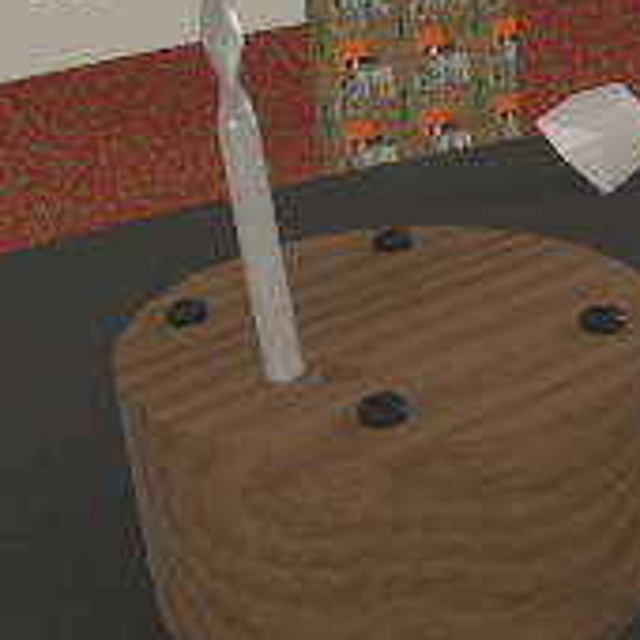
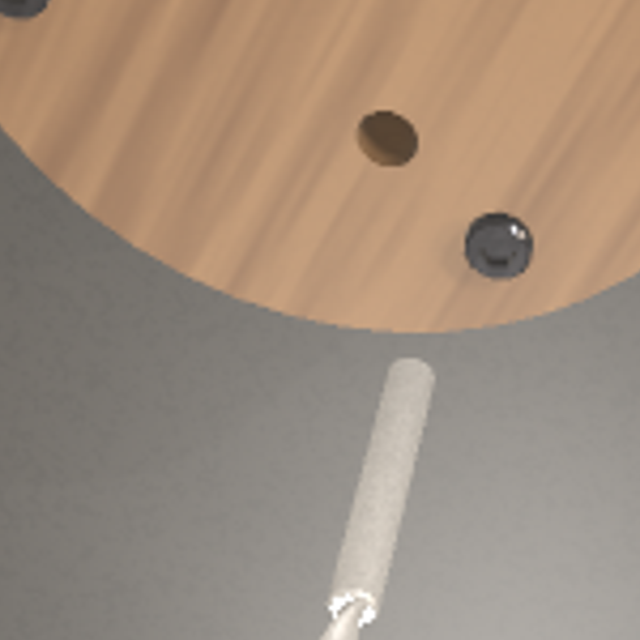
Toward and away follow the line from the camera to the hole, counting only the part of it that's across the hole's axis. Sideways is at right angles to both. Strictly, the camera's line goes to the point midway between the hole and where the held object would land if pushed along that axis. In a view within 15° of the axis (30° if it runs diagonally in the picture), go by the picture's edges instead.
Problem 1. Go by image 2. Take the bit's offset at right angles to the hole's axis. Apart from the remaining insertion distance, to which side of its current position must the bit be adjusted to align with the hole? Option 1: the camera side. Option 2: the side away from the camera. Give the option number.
1

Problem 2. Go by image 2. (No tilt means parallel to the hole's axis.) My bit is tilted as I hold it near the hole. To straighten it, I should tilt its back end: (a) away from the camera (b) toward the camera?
b

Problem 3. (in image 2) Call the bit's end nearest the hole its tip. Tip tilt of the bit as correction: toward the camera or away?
As correction, the tip should be tilted 5° away from the camera.

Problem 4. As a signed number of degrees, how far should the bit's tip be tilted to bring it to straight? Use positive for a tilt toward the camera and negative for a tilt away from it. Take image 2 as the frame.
-5°

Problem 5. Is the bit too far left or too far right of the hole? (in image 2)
right
